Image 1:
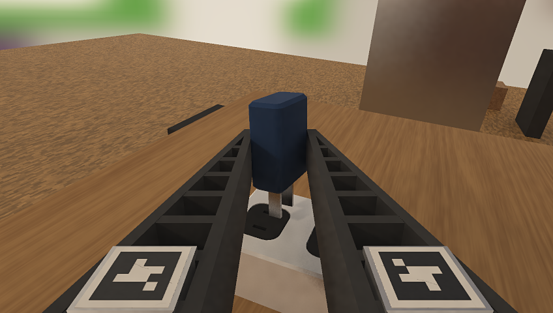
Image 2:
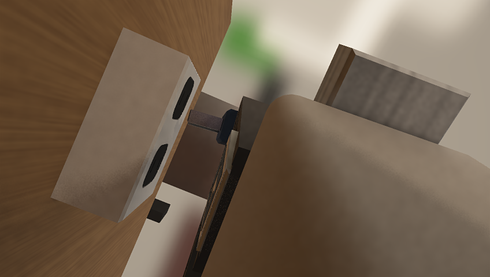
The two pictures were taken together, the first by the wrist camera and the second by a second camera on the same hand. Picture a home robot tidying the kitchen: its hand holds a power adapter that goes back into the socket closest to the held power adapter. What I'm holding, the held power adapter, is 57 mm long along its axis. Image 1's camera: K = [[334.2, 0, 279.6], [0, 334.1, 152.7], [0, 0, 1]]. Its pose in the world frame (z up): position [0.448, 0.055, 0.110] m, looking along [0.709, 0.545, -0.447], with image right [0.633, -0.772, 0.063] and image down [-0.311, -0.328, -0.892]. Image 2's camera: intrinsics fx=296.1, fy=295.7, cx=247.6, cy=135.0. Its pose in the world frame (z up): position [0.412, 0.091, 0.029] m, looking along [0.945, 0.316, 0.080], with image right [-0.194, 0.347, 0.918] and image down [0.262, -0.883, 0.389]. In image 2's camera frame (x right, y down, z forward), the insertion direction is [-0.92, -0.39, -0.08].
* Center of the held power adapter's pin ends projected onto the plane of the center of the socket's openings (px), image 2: (179, 113)
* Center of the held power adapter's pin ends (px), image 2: (189, 117)
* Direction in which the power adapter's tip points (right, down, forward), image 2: [-0.95, -0.28, -0.15]
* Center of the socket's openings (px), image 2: (183, 99)
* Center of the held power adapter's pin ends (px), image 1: (281, 211)
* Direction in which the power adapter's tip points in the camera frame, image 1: [0.02, 0.94, 0.35]
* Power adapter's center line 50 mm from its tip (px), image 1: (279, 112)

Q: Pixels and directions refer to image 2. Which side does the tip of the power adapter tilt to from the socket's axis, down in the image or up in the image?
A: Down
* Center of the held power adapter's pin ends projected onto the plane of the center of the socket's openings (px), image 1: (280, 219)
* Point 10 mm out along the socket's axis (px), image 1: (265, 203)

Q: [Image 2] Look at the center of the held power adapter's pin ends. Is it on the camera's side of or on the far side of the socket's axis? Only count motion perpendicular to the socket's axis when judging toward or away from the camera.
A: Far side
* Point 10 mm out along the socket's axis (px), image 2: (202, 107)

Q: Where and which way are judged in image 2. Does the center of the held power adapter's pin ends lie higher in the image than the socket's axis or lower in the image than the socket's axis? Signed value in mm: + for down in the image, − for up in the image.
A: 7

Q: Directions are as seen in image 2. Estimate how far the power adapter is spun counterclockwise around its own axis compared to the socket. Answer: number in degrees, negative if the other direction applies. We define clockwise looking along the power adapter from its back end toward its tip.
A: -7
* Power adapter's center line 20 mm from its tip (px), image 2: (226, 127)

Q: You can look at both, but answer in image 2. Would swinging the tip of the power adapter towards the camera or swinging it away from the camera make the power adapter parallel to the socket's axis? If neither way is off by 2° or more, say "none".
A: Away

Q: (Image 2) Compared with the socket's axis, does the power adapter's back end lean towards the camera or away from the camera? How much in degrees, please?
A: Away, 4°
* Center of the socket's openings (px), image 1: (264, 220)

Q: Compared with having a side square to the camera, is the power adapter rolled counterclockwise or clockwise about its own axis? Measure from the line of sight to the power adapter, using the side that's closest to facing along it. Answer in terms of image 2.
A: Clockwise

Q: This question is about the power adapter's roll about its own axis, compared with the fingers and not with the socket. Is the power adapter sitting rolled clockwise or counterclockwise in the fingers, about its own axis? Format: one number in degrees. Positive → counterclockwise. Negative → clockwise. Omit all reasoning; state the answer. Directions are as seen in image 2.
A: -28

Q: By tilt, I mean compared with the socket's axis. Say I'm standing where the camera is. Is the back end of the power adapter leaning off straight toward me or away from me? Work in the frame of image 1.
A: Away

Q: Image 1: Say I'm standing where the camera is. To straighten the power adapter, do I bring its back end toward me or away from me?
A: Toward
